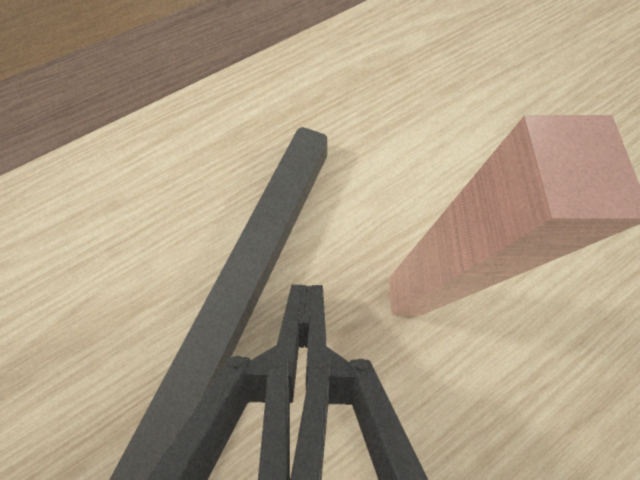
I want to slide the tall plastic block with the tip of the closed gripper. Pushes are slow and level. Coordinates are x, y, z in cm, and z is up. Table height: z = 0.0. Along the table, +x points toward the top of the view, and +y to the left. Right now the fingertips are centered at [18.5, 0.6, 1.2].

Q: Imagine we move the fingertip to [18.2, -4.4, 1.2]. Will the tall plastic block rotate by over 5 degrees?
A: Yes.

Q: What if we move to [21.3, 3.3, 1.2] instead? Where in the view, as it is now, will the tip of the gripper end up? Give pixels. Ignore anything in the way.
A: [258, 245]

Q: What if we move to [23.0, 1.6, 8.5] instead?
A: [269, 131]
